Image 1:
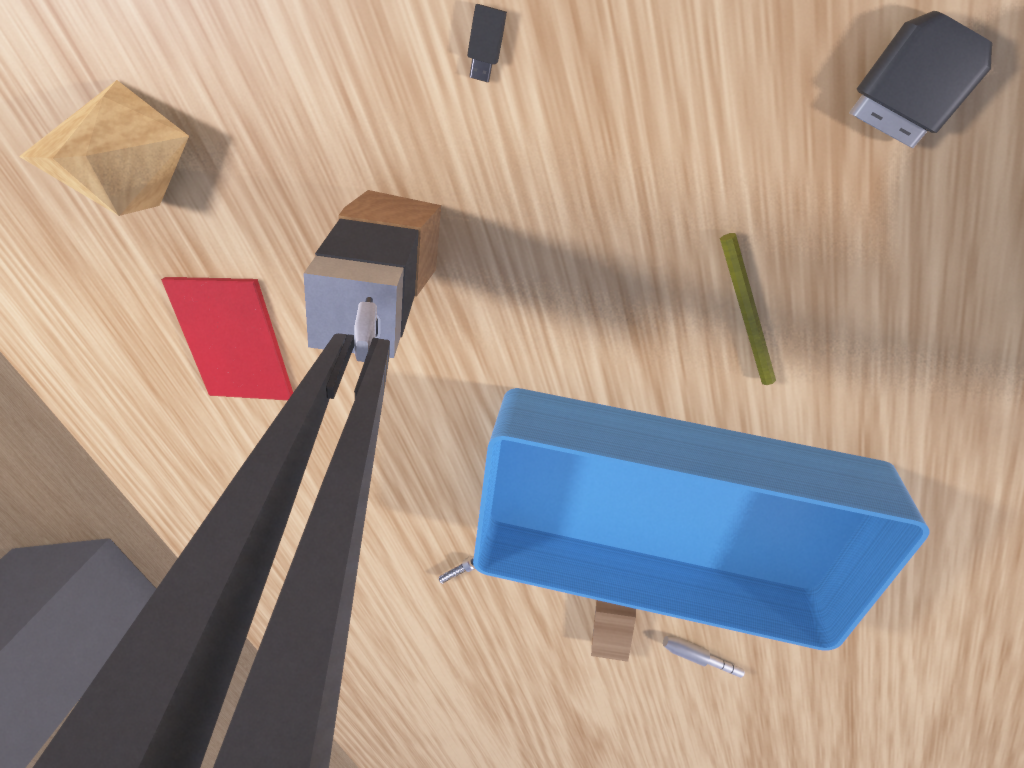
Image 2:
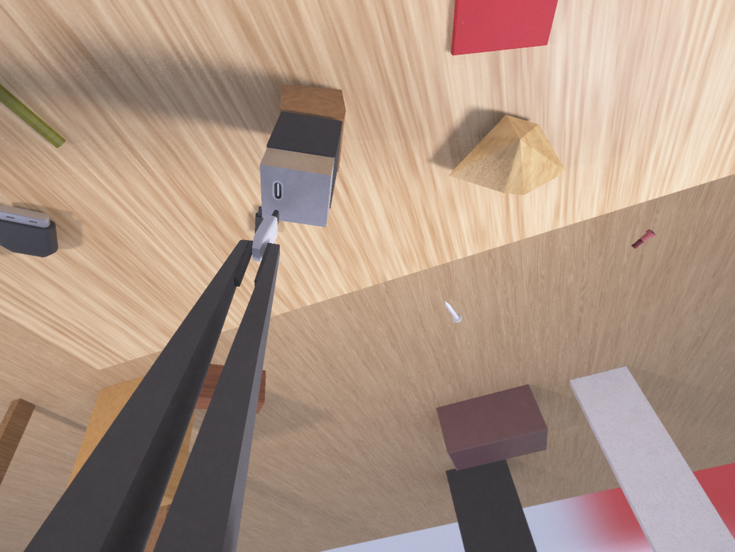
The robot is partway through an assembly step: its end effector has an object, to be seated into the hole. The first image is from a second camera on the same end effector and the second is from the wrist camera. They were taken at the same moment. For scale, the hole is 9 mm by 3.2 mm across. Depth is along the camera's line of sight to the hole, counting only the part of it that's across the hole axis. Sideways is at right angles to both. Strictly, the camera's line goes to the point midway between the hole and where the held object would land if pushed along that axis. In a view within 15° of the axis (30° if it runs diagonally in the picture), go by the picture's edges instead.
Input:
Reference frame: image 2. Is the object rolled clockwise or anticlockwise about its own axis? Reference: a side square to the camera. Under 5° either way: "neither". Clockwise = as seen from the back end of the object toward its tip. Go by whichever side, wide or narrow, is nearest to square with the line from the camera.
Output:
Anticlockwise
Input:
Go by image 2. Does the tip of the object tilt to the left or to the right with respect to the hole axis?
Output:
Right
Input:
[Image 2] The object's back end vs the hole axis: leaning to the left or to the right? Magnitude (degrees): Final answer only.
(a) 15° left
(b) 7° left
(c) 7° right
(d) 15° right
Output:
b
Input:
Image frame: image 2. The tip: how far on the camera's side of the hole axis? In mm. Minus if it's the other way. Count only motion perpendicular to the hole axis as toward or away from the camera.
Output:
-10.2
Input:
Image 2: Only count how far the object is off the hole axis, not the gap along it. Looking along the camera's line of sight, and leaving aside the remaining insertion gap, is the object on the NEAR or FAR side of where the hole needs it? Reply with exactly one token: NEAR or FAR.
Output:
FAR
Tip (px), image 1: (369, 307)
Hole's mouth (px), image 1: (373, 326)
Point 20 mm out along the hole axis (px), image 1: (361, 357)
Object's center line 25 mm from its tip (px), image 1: (362, 347)
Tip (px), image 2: (276, 216)
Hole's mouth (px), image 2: (277, 190)
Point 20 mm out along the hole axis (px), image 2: (268, 217)
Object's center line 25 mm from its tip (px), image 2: (257, 251)
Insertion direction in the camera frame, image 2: [0.05, -0.71, 0.70]
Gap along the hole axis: 5.4 mm
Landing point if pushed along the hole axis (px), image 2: (278, 209)
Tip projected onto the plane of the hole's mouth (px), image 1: (372, 300)
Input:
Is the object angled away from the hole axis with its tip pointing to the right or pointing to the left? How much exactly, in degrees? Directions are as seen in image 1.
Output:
Left, 7°
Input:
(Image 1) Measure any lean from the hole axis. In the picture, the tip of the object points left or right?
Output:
left
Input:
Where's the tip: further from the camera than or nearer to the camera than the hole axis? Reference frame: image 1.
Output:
Nearer
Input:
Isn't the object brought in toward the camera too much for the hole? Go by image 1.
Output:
Yes
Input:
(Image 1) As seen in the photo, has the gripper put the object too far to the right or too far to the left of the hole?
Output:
It has put it too far to the left.
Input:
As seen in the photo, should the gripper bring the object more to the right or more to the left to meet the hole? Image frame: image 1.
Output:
It should bring it more to the right.
